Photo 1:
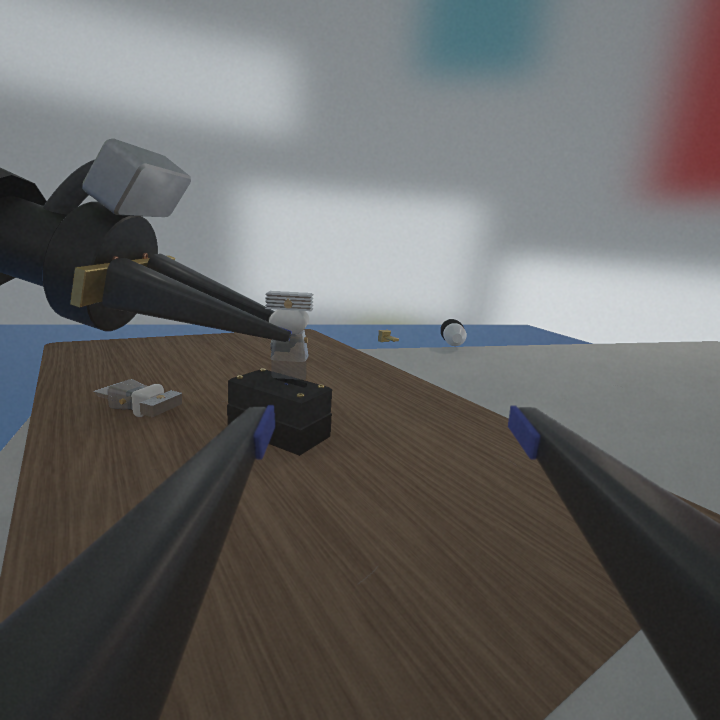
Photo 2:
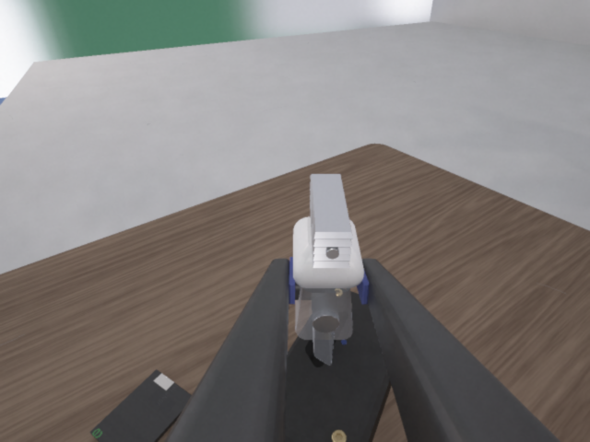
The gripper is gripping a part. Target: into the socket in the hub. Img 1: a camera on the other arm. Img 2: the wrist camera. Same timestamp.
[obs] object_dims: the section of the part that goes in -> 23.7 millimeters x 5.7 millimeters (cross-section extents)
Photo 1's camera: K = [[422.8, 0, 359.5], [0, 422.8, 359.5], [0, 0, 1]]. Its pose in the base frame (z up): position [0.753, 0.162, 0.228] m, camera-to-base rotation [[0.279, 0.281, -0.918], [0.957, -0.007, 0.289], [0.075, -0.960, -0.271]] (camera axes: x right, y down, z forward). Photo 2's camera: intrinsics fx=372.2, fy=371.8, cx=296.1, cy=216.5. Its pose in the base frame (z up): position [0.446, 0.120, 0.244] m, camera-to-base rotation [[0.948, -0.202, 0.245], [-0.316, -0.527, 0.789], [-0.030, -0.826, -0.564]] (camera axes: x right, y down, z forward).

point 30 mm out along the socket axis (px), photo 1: [294, 338]
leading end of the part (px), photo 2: [320, 336]
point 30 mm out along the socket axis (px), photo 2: [327, 273]
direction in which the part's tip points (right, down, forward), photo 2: [0.00, 0.81, 0.58]
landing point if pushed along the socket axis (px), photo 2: [320, 340]
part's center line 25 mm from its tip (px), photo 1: [289, 342]
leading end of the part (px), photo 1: [289, 377]
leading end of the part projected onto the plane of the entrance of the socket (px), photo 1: [289, 380]

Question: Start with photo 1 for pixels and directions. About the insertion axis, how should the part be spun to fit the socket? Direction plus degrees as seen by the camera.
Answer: CW 28°

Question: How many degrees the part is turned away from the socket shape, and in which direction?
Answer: 28° counterclockwise

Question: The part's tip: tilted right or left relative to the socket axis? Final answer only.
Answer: right

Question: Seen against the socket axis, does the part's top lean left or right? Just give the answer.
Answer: left
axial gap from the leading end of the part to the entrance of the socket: 2 mm

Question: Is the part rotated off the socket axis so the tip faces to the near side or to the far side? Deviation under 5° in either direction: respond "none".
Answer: none
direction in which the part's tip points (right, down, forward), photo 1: [-0.05, 0.95, 0.30]
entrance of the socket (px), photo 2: [325, 335]

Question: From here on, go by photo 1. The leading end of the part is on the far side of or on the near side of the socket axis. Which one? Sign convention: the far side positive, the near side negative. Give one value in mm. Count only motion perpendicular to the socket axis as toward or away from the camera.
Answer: 2

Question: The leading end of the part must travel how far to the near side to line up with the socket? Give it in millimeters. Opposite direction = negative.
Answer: 2
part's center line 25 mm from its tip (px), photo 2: [323, 287]
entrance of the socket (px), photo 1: [292, 381]

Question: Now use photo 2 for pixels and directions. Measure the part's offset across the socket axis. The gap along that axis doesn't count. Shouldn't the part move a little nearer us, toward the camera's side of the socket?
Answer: No
